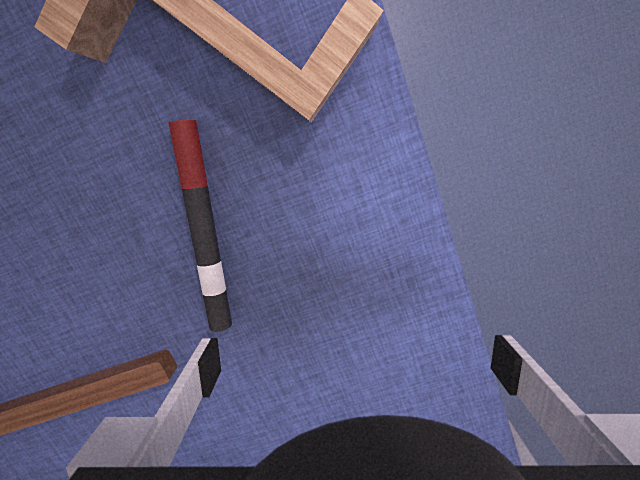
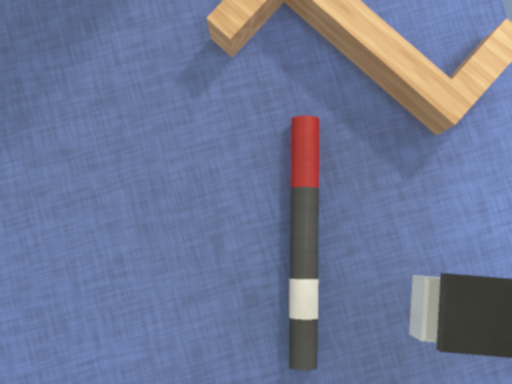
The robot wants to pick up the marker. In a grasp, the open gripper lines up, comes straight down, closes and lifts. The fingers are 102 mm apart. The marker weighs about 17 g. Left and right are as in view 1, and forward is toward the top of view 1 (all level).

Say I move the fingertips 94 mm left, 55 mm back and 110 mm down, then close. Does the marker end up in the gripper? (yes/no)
yes

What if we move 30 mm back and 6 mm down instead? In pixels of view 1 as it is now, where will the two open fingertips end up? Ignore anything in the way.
(229, 406) and (475, 404)

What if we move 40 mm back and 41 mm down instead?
(248, 372) and (444, 370)

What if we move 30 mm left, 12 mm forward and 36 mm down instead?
(176, 286) and (394, 283)

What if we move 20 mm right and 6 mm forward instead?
(271, 340) and (548, 337)

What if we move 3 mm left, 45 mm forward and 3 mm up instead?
(197, 241) and (507, 237)

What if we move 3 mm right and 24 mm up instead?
(207, 399) and (537, 396)

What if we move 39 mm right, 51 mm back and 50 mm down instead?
(322, 380) and (507, 379)
